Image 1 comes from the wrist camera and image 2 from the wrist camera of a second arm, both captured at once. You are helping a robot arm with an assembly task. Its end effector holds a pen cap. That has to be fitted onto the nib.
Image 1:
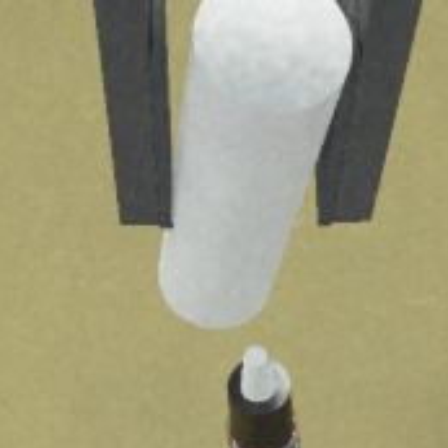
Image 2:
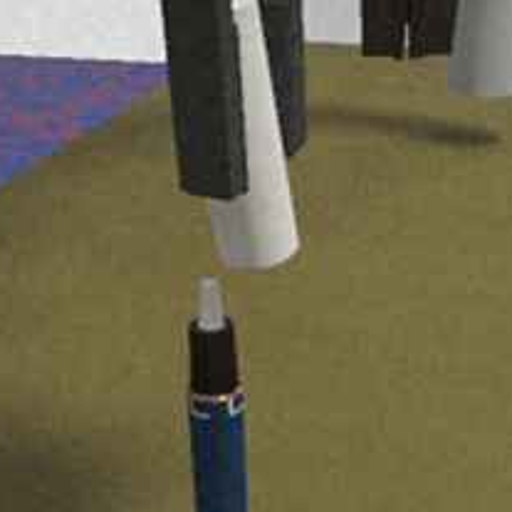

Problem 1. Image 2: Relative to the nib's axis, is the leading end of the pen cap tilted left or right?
Right

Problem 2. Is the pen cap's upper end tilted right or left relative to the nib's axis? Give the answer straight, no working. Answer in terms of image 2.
Left

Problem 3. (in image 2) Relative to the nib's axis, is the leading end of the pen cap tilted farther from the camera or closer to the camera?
Farther

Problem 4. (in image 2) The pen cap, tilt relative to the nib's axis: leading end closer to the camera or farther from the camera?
Farther

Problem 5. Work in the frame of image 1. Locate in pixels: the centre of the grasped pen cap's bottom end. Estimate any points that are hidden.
[214, 277]

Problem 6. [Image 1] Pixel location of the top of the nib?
[255, 356]

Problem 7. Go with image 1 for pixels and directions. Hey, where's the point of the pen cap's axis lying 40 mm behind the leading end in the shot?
[266, 67]

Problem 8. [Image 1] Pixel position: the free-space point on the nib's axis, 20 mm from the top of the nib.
[246, 272]

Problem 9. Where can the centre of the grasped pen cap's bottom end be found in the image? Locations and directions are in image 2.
[259, 249]

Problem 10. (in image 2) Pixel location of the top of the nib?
[208, 282]

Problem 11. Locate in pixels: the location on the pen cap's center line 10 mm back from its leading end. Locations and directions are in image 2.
[249, 200]

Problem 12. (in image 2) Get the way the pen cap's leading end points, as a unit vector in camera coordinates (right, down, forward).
[0.10, 0.78, 0.61]

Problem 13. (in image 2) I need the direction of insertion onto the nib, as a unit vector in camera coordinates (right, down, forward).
[-0.03, 0.88, 0.48]

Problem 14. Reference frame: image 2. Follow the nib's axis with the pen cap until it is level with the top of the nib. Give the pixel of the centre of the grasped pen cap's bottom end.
[260, 280]

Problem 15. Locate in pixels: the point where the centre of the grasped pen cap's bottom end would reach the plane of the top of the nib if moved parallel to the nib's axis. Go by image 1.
[218, 302]

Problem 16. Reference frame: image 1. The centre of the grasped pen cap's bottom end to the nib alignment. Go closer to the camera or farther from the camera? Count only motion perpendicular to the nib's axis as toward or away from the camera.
Closer
